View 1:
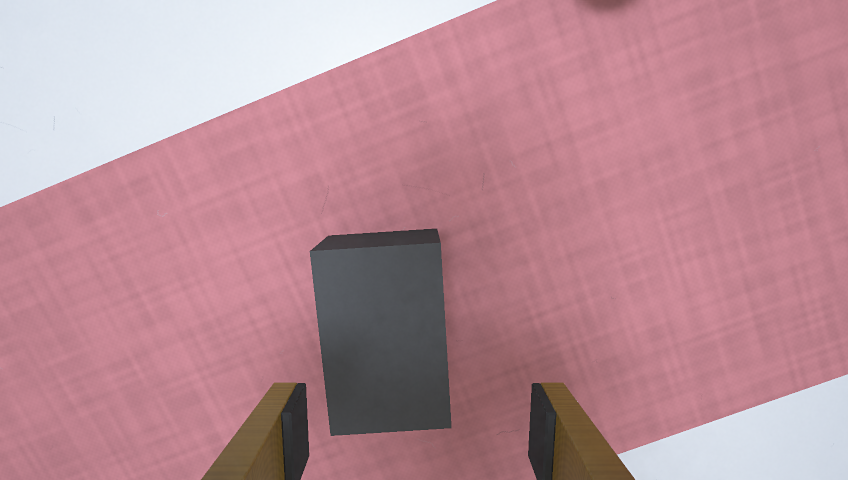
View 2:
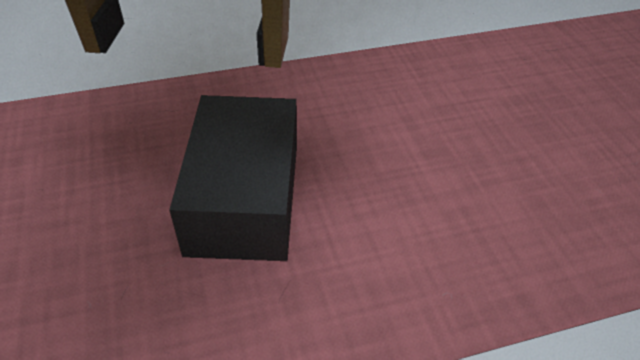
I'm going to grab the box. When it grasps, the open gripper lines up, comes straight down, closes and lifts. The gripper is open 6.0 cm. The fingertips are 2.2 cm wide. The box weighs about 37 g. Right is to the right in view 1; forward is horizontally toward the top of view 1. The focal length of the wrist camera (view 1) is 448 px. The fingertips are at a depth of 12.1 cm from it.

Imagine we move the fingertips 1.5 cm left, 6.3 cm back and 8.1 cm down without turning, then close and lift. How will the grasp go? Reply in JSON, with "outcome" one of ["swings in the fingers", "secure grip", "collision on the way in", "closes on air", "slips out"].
{"outcome": "closes on air"}

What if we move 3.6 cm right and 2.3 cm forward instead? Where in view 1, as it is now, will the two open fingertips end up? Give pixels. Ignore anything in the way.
(442, 338) and (670, 338)
